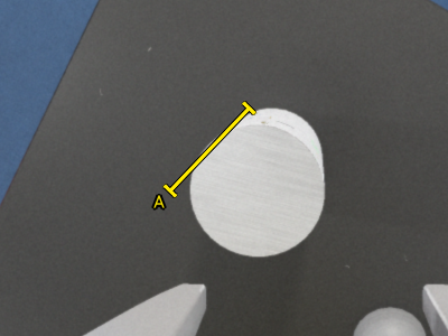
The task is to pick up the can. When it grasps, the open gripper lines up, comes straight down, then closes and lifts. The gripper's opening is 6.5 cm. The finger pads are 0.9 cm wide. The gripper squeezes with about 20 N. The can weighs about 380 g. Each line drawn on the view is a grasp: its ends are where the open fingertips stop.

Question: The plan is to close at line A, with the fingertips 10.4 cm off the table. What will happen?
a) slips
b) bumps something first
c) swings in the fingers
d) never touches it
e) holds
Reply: a
